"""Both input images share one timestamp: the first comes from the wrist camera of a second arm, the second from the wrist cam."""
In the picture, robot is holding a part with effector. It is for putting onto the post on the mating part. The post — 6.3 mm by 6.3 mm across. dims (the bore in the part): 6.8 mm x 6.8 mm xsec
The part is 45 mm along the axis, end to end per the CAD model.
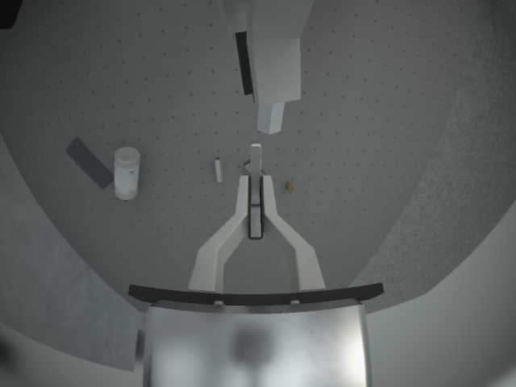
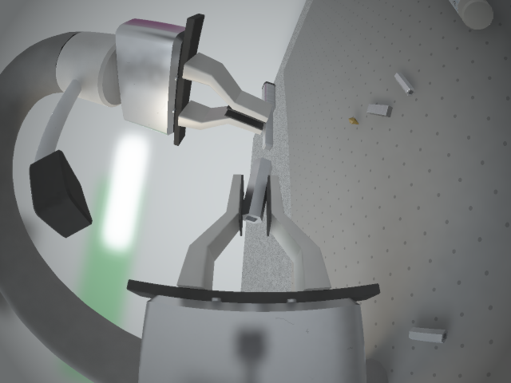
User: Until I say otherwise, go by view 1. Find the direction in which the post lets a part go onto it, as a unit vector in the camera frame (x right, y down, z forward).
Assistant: [-0.01, 0.74, 0.67]

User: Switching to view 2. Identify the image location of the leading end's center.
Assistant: [263, 163]

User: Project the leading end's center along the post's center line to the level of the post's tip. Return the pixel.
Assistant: [263, 153]

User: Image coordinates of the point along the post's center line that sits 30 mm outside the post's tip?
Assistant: [266, 181]

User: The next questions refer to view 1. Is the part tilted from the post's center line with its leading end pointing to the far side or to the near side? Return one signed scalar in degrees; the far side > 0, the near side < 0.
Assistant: 7.1

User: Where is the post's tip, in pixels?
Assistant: [255, 142]

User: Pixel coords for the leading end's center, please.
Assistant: [268, 127]

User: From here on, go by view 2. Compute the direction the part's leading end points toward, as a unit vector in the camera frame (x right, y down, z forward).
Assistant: [0.18, -0.84, 0.51]

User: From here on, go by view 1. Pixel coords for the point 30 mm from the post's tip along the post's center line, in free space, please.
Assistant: [256, 92]

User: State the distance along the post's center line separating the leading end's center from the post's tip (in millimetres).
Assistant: 9.7 mm

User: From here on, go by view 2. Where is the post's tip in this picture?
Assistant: [267, 147]

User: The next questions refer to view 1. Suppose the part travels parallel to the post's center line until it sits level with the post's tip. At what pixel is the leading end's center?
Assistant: [267, 142]

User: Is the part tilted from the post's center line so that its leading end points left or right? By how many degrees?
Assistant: Left, 3.0 deg

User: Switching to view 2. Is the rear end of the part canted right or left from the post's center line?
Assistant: Left

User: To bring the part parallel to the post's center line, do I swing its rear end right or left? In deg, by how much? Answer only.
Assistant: Right, 7.7 deg
